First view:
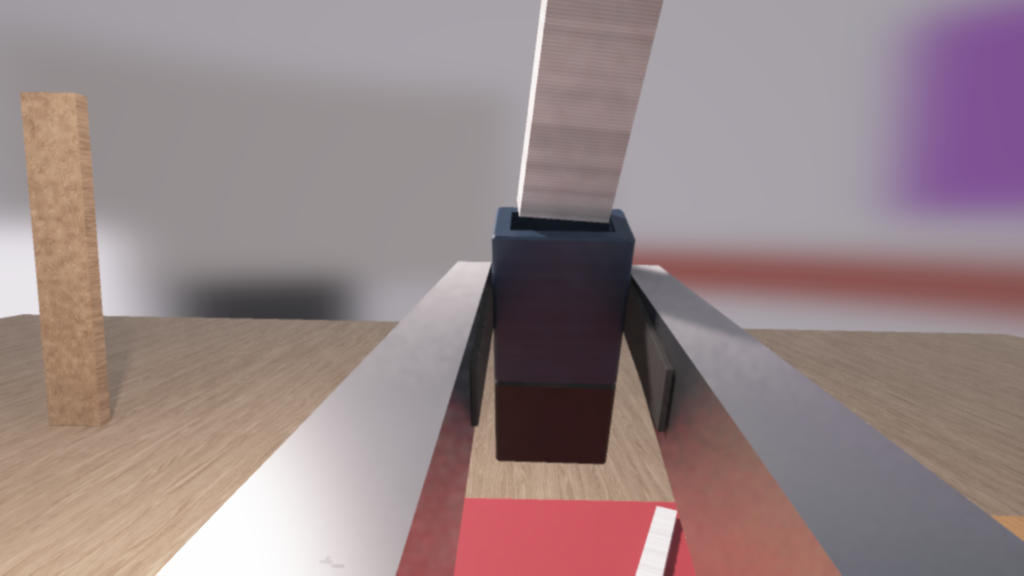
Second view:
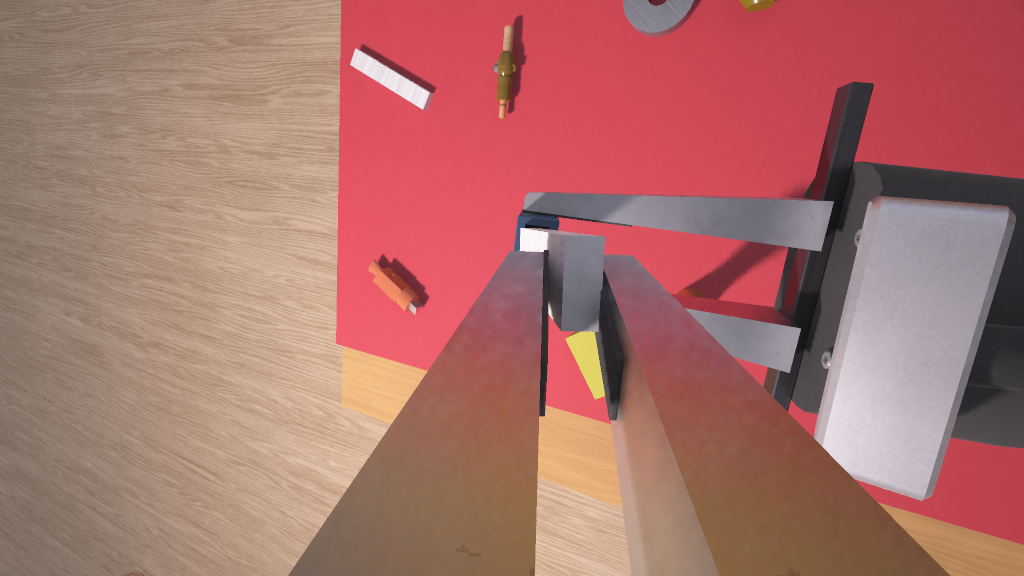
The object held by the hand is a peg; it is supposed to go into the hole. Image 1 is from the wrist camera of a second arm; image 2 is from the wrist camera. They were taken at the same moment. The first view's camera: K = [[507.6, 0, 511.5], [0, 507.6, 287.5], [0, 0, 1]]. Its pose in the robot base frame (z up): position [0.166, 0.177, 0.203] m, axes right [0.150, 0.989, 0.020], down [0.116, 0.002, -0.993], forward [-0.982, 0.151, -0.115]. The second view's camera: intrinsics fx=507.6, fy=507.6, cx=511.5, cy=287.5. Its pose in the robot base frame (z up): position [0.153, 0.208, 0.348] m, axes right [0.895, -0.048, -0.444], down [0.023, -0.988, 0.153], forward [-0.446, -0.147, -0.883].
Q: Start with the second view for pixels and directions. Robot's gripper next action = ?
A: Swing the peg's tail end 7° left and 5° down in the image, pivoting on its tip. Twist it 5° clockwise, as seen from its tail end. Shift the peg 1.6 mm right. Then slide it straight in.
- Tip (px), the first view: [562, 210]
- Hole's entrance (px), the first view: [561, 221]
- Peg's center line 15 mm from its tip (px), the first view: [579, 115]
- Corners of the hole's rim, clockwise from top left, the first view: [511, 211], [609, 213], [616, 232], [509, 230]
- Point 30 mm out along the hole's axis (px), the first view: [573, 0]
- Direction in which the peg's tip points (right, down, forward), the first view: [-0.11, 0.80, 0.59]
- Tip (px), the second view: [529, 250]
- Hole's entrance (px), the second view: [534, 251]
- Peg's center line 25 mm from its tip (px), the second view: [538, 256]
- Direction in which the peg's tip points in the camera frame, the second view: [-0.06, -0.13, 0.99]
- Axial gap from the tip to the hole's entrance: 1.2 mm
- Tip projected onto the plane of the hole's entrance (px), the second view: [529, 250]
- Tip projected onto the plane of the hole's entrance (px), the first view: [561, 217]
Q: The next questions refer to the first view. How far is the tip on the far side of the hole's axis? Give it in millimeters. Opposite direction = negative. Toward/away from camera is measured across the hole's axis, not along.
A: 1.6
